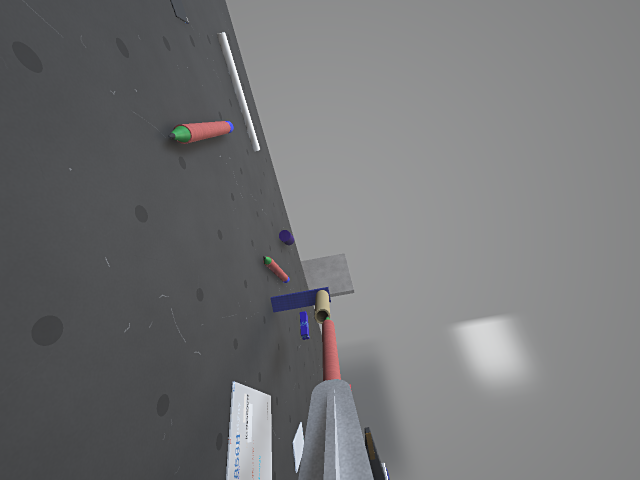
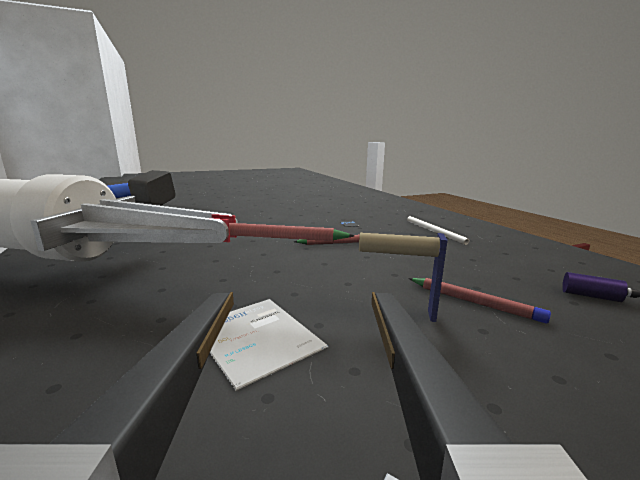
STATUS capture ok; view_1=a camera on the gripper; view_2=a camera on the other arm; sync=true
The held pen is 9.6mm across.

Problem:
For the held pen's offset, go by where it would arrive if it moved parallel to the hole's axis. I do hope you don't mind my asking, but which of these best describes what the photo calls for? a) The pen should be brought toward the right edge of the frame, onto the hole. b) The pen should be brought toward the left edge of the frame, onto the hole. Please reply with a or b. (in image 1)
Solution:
b
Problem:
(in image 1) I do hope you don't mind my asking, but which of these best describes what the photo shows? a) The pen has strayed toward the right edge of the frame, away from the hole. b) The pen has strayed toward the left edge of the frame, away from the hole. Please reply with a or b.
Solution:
a
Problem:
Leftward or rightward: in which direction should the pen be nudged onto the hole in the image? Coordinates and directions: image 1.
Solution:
Leftward
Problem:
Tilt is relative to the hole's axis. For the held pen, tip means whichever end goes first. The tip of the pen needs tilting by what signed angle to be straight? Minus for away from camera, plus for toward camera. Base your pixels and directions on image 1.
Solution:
-2.3°
